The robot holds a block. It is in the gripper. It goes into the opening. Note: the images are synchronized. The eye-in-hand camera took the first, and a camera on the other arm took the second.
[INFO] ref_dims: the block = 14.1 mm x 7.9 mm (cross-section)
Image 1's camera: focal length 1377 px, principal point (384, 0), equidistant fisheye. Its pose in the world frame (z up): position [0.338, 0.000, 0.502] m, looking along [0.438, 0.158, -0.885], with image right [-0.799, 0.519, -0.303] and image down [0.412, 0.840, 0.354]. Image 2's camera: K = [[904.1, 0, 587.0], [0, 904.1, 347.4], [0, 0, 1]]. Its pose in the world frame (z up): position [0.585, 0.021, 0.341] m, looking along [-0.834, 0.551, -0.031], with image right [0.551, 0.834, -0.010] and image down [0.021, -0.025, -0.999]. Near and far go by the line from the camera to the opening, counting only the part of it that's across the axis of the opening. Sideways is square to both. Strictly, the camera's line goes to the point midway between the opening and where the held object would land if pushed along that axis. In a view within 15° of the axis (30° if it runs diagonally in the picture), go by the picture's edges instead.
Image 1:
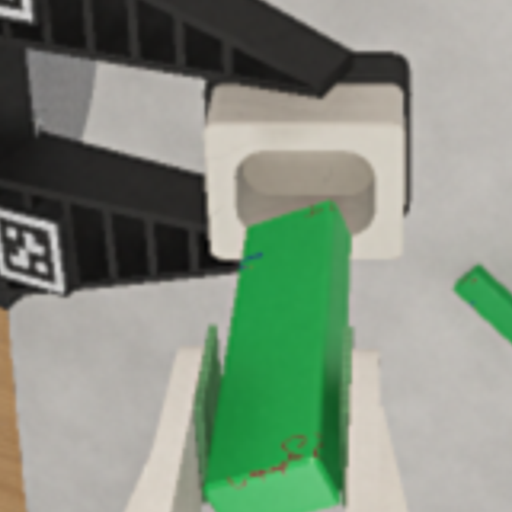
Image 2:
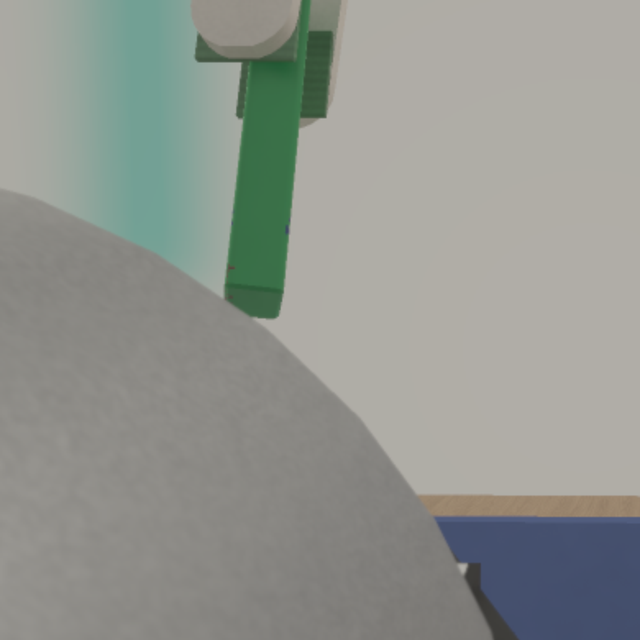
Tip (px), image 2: (252, 304)

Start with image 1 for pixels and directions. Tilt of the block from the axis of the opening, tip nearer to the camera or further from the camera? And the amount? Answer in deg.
0°
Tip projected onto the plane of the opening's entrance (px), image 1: (303, 174)
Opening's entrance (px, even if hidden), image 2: (266, 419)
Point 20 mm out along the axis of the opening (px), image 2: (279, 286)

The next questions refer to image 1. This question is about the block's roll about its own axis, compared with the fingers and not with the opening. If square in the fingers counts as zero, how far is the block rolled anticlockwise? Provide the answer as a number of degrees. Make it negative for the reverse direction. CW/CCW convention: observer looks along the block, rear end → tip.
21

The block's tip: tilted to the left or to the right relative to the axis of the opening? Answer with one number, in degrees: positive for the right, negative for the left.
1
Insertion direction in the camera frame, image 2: [0.00, 0.96, -0.28]
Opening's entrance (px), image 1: (305, 194)
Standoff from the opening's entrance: 17 mm

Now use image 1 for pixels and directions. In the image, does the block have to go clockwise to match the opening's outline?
Yes.

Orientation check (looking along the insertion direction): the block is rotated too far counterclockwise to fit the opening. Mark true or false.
True

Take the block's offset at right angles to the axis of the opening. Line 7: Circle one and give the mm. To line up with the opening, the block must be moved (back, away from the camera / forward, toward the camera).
Back, away from the camera, 4 mm
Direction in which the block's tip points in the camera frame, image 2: [0.00, 0.96, -0.27]
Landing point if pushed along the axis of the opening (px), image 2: (239, 419)
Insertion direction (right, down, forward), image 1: [-0.01, -0.38, 0.92]
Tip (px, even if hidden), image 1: (298, 233)
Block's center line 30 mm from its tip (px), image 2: (271, 120)
